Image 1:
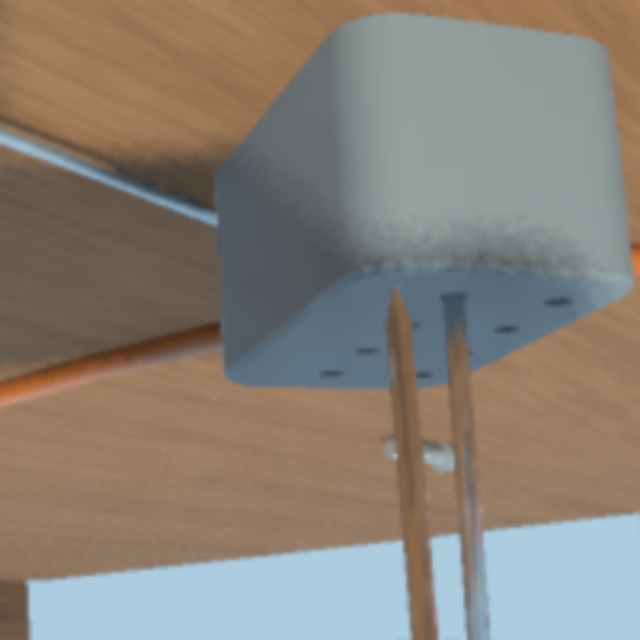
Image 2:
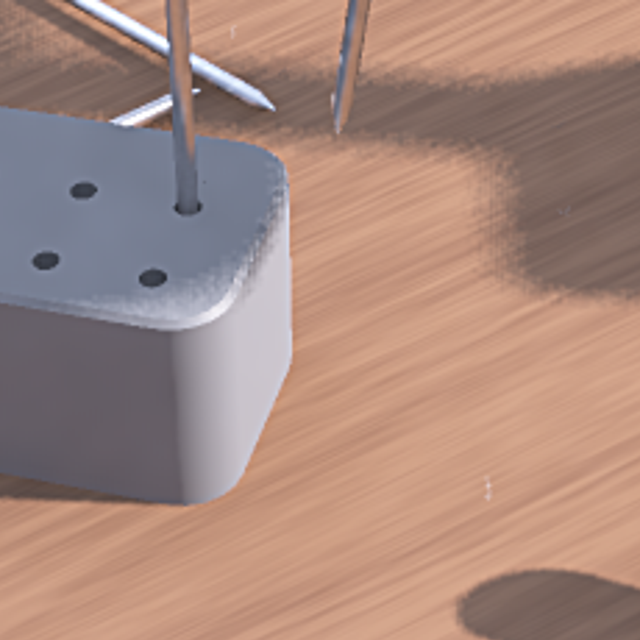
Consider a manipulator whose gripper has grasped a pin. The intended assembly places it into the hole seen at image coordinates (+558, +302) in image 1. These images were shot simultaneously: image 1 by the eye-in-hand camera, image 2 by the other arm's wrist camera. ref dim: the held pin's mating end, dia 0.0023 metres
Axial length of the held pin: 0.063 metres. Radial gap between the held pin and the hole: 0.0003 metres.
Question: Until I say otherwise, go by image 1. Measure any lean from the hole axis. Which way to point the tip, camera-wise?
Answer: Toward the camera.
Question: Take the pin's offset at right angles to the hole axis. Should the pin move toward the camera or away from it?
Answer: away
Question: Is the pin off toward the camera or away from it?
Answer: toward
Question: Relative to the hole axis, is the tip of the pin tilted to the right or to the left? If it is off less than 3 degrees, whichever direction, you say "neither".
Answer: neither
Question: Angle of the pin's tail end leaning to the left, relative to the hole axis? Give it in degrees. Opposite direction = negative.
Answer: -1
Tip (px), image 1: (395, 287)
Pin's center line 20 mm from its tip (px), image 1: (413, 506)
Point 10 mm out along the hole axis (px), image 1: (566, 396)
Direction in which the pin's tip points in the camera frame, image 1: [-0.08, -0.97, 0.24]
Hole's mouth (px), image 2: (152, 278)
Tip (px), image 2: (337, 132)
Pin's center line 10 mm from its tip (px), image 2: (350, 54)
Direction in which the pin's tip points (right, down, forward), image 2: [-0.03, 0.62, 0.78]
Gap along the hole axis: 3.2 mm
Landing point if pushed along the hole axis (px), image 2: (337, 156)
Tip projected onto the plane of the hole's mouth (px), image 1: (393, 252)
